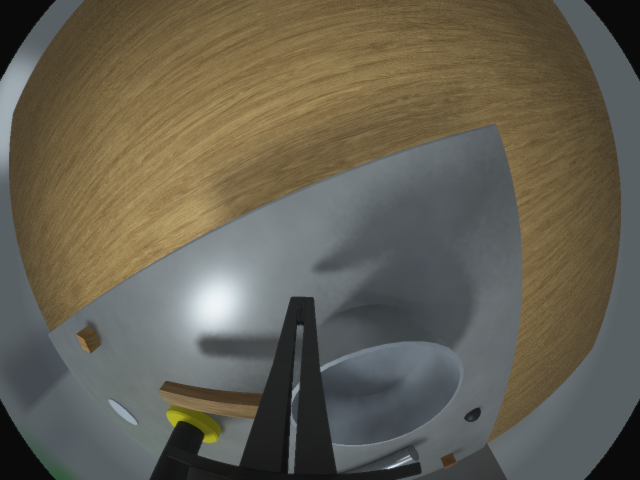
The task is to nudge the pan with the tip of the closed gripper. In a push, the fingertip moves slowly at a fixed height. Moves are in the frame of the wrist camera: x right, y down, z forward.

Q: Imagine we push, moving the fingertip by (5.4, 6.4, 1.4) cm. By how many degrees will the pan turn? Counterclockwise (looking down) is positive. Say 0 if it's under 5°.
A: -13
